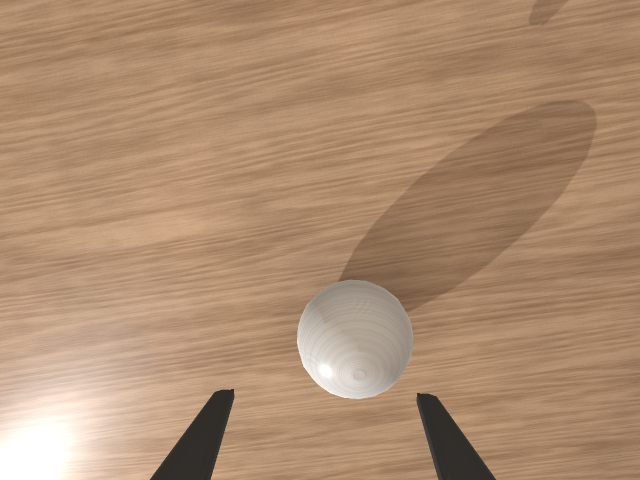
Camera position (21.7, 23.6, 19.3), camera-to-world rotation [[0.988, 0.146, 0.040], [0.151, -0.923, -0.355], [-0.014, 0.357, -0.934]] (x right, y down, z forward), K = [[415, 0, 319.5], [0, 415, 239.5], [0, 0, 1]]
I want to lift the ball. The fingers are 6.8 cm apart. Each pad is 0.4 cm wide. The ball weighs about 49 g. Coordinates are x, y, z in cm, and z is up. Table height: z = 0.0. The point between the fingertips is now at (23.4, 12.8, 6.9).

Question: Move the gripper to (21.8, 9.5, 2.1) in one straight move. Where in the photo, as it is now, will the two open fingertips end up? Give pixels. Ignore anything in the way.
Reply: (218, 374) and (352, 376)

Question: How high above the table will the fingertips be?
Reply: 2.1 cm

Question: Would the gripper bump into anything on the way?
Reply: Yes
